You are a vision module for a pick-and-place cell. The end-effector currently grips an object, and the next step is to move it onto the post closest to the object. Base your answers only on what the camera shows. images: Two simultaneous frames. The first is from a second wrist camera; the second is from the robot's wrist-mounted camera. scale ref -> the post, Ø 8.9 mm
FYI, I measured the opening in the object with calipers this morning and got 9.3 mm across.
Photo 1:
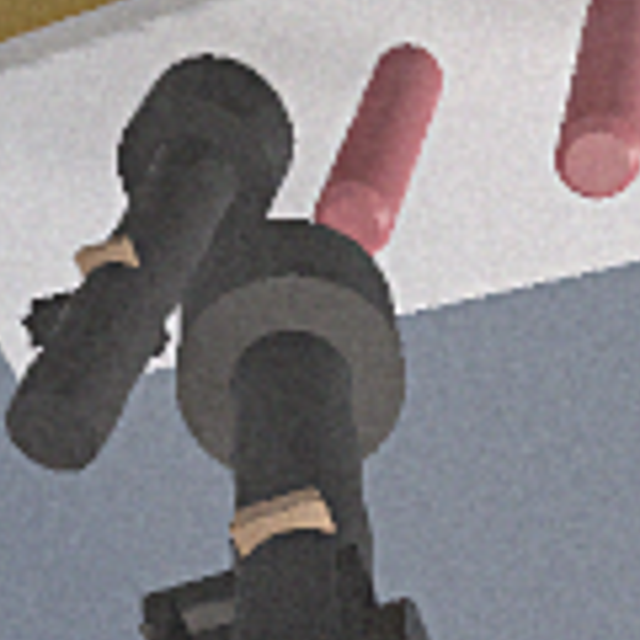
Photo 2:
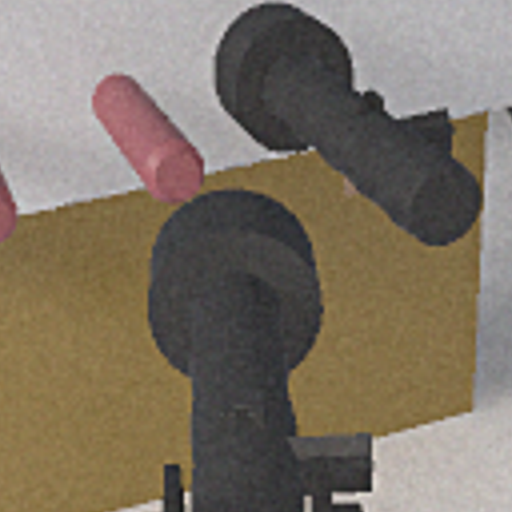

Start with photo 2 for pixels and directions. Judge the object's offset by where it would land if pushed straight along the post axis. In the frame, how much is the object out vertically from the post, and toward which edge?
4 mm, toward the bottom edge
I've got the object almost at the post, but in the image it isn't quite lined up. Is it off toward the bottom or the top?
bottom
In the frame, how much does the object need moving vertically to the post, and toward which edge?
4 mm, toward the top edge
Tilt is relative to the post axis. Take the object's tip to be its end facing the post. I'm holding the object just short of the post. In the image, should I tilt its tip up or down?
Down
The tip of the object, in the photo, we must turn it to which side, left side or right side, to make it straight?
left
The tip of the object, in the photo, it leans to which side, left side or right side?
right
